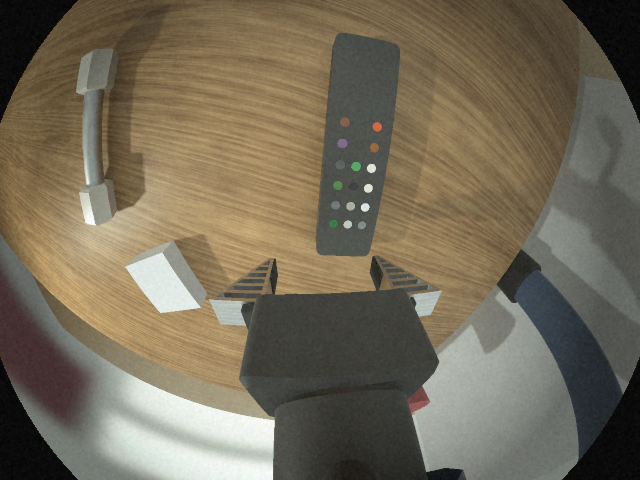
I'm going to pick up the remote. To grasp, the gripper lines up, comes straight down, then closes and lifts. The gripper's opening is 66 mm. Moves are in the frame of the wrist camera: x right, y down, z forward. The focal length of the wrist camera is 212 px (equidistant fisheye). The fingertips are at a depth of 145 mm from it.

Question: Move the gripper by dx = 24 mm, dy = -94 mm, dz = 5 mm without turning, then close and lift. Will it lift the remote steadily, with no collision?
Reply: Yes
